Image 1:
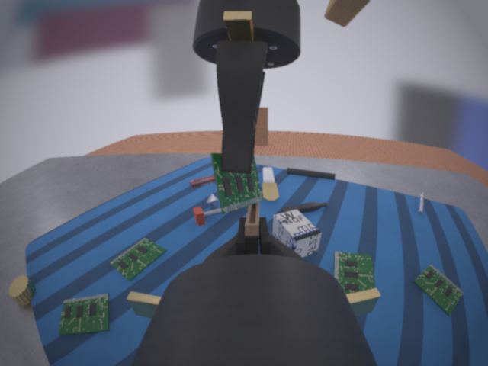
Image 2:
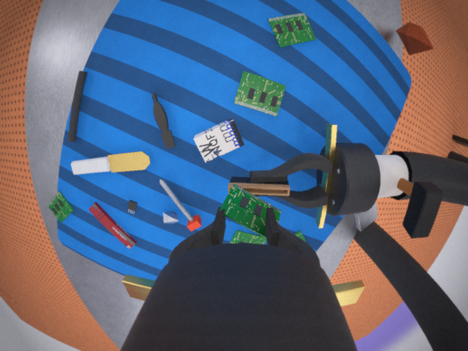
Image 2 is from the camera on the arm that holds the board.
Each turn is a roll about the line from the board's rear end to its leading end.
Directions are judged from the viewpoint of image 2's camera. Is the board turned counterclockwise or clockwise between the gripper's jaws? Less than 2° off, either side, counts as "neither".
Clockwise

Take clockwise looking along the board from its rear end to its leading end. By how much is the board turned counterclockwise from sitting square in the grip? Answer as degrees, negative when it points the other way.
-27

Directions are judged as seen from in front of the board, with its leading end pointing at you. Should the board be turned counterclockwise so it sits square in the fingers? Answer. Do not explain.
No

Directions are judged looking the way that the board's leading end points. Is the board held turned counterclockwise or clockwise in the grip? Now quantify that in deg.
Clockwise, 27°
